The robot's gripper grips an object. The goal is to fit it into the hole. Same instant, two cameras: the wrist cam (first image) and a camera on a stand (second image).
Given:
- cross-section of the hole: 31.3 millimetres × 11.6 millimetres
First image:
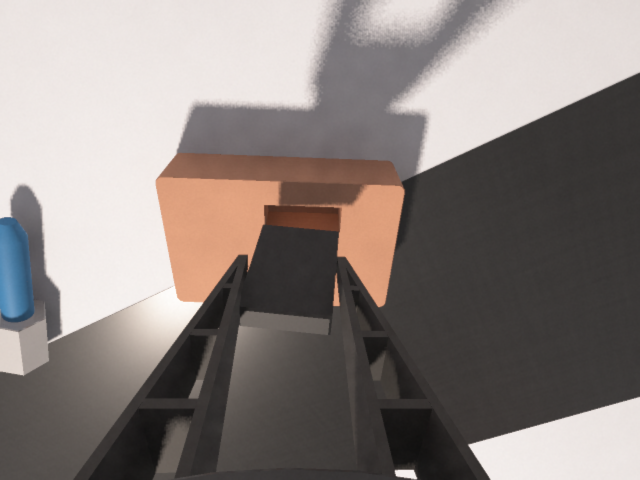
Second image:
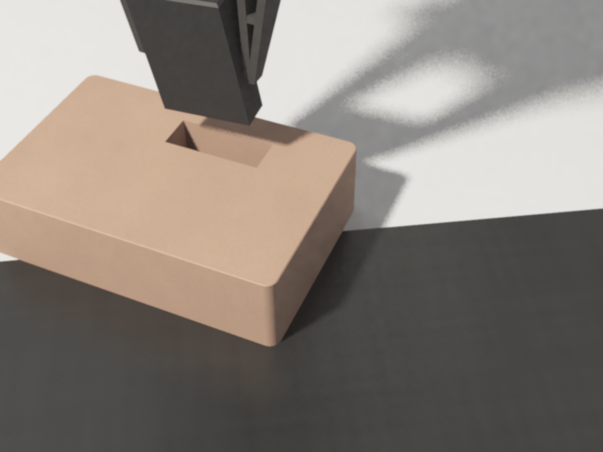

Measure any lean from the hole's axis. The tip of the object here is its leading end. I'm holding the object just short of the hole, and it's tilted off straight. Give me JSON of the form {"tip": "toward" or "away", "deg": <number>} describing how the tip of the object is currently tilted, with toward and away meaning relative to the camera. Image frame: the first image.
{"tip": "toward", "deg": 7}
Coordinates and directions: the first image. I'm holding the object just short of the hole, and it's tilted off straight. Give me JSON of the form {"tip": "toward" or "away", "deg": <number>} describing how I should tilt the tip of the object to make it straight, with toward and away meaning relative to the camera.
{"tip": "away", "deg": 7}
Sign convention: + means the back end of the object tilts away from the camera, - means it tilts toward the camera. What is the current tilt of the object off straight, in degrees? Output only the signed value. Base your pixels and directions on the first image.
+7
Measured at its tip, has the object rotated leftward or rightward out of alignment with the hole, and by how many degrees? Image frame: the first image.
Rightward, 5°
